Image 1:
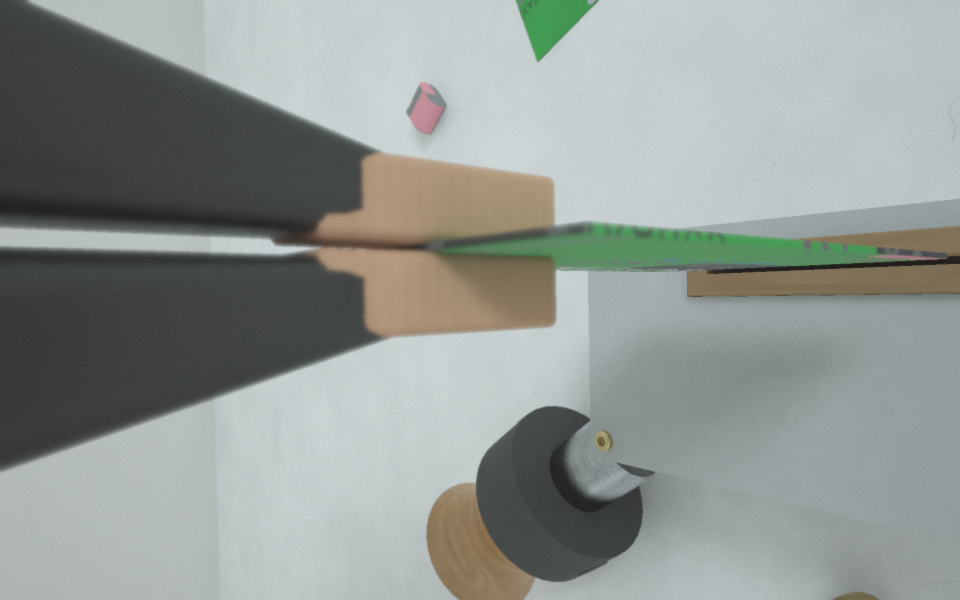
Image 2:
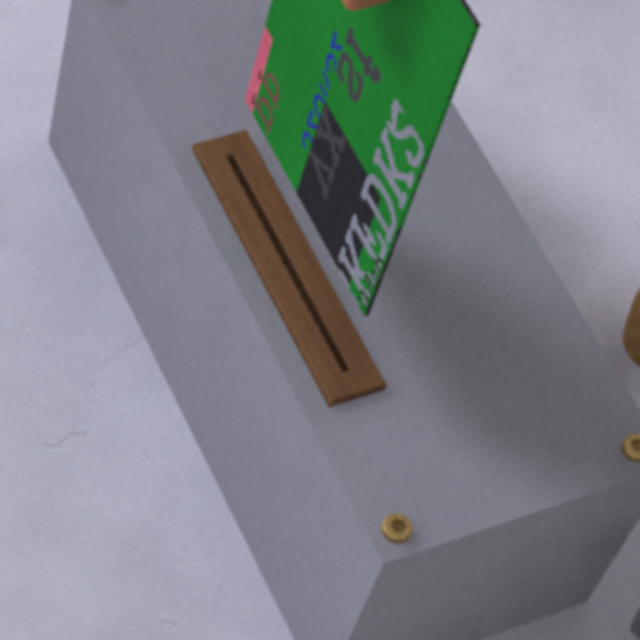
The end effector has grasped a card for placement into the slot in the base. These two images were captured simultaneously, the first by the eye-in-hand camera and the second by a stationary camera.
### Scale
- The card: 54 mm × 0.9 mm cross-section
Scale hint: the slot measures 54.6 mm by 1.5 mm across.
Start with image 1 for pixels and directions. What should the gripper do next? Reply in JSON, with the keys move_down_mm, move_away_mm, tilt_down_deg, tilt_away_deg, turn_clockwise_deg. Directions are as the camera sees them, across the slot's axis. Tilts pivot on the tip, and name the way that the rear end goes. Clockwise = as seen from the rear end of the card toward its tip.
{"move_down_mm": 0.0, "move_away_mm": 0.0, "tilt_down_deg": 0, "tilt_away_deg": 0, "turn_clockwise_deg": 0}

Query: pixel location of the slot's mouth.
(822, 265)

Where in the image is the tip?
(779, 264)

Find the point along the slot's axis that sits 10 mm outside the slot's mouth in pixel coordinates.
(800, 265)

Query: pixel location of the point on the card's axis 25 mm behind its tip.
(707, 261)

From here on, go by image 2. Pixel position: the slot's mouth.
(287, 260)

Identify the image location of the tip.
(304, 205)

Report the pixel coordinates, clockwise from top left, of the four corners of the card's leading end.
(247, 105), (251, 104), (365, 309), (361, 311)

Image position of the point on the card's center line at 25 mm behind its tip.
(329, 127)

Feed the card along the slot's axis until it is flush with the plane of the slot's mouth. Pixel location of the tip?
(287, 260)

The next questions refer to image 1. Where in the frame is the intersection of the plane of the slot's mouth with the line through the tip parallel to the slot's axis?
(822, 265)
